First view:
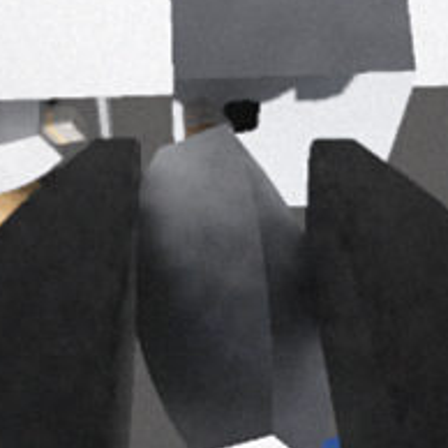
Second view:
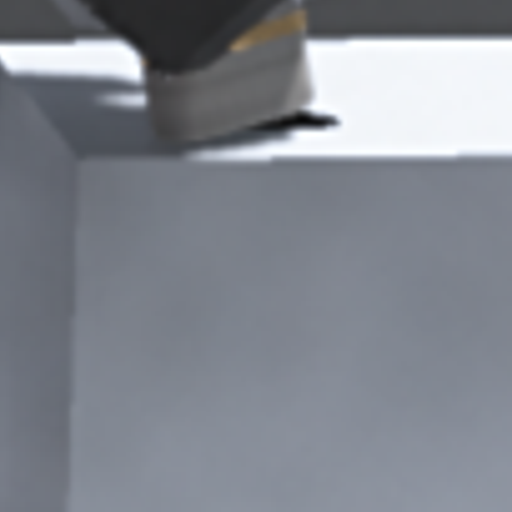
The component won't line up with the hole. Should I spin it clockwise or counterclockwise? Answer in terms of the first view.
Spin it 25° clockwise.
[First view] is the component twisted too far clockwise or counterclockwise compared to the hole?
counterclockwise
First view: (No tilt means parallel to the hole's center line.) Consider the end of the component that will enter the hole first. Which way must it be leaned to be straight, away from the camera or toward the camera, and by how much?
Toward the camera, 11°
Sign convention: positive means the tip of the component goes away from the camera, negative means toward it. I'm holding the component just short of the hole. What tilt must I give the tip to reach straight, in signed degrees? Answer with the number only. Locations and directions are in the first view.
-11
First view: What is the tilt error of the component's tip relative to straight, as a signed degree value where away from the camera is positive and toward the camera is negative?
+11°
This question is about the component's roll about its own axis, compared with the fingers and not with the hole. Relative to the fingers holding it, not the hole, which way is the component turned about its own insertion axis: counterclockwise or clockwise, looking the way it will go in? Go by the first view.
Counterclockwise
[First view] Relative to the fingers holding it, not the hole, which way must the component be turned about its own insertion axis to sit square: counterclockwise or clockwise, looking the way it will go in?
Clockwise
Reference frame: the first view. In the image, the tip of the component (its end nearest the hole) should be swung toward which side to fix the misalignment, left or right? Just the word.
right
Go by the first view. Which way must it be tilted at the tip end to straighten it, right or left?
right
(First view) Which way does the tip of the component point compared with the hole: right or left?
Left
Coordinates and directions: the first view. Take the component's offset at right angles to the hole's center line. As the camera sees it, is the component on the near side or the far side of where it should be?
the near side
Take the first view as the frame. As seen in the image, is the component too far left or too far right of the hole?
Too far left
